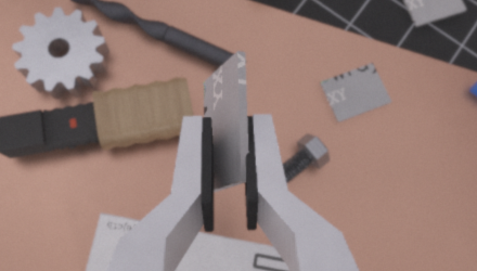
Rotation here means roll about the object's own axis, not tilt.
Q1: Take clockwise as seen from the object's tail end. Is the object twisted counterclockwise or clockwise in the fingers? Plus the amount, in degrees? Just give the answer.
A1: Clockwise, 23°
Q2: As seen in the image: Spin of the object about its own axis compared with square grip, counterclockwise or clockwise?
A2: Clockwise
